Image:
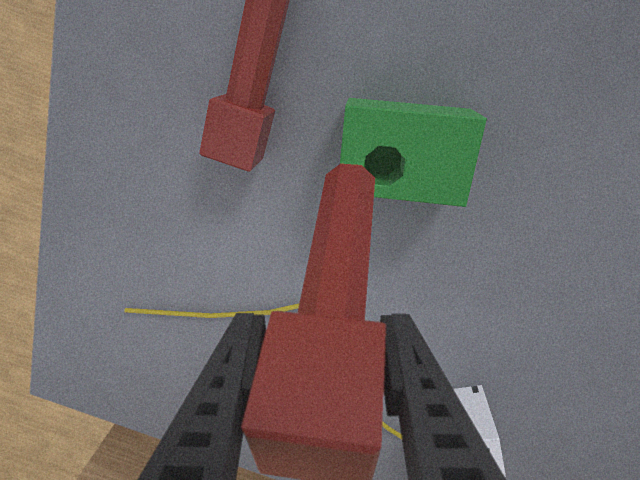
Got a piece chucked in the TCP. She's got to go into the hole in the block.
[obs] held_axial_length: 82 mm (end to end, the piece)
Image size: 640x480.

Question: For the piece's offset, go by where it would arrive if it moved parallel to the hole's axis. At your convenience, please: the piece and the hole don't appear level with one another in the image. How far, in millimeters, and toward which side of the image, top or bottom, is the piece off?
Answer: Toward the top, 4 mm

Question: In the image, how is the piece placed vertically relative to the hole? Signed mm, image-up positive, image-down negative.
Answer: +4 mm

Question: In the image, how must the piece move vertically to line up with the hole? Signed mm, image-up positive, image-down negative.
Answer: -4 mm

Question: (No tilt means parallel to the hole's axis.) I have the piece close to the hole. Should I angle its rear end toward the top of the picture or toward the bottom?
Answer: Top

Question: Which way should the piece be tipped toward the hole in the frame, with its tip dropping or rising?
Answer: dropping

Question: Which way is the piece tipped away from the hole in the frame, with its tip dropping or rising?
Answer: rising

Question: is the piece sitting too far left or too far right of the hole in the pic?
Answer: too far left

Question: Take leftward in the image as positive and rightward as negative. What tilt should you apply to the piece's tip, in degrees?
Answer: 2°

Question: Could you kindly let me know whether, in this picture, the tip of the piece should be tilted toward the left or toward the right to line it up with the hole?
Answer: The tip should be tilted toward the left.

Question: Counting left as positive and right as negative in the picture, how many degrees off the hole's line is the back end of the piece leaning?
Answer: 2°
